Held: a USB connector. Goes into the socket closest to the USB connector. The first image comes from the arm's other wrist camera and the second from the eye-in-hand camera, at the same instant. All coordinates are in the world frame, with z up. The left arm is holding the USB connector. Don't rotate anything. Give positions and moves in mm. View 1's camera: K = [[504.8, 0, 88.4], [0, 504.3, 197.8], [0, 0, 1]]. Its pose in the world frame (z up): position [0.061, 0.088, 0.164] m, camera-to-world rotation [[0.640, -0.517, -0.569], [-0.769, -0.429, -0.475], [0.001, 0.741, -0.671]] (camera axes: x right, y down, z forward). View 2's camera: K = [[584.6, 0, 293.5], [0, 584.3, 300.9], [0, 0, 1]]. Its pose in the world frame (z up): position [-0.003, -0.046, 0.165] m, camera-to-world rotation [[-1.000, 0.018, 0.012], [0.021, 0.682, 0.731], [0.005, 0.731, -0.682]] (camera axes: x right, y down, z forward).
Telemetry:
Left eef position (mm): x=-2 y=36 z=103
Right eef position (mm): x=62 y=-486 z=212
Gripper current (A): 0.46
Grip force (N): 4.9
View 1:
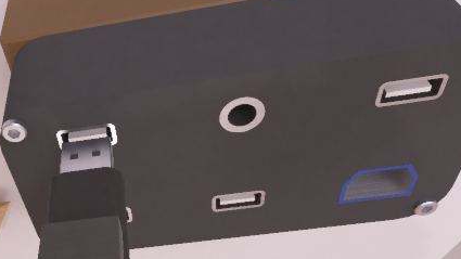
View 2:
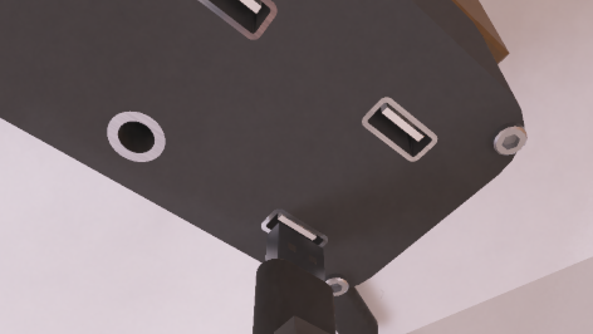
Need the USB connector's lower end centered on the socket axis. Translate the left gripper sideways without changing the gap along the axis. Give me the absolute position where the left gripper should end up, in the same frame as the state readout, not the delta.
x=-2 y=36 z=103

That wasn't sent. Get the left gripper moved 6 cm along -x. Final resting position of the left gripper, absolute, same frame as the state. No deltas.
x=-62 y=36 z=103
